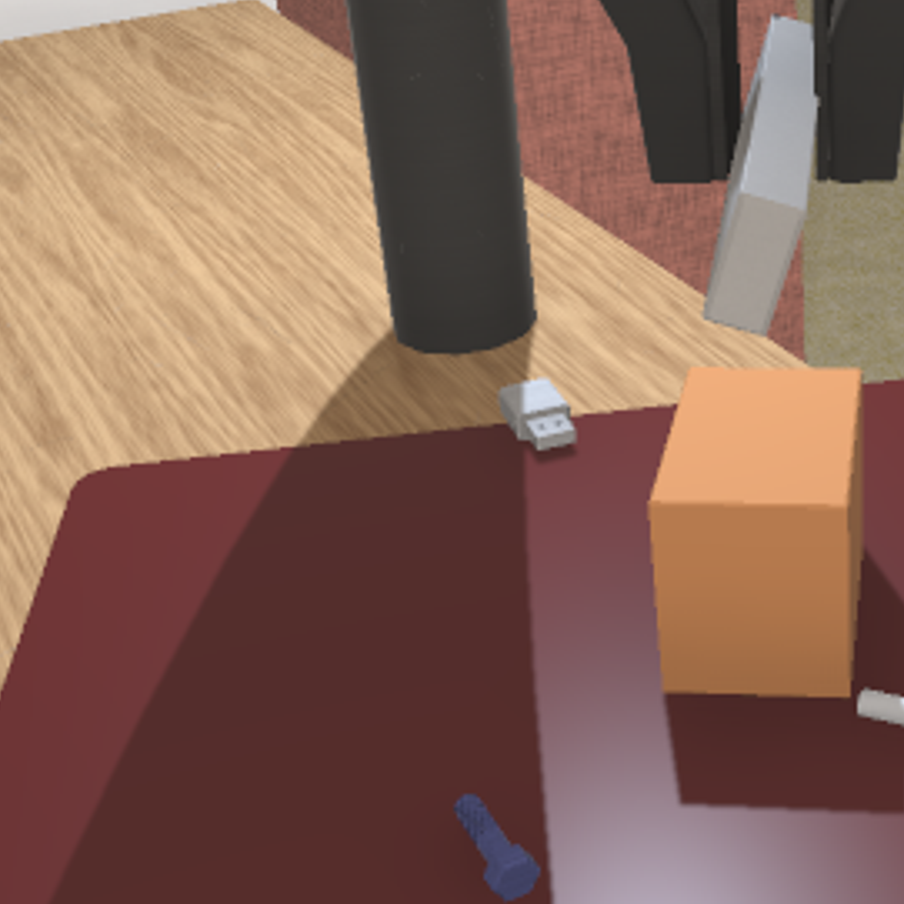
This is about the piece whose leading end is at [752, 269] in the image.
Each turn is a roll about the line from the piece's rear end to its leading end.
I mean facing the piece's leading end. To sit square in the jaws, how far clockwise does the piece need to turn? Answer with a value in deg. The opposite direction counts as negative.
-18
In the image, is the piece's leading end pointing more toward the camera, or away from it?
Toward
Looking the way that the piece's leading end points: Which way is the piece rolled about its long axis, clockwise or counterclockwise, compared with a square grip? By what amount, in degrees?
Counterclockwise, 18 degrees
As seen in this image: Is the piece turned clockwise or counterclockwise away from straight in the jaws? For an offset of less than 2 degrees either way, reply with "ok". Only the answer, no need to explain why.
Clockwise
